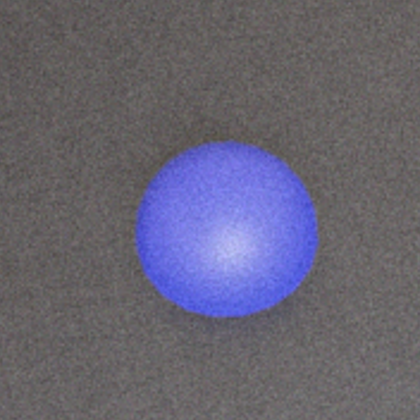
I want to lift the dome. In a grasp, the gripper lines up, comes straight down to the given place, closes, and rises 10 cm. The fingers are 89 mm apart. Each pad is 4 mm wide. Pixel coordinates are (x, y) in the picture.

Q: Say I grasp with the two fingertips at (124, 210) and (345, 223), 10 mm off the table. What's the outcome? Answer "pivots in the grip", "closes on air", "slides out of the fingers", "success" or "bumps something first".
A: success
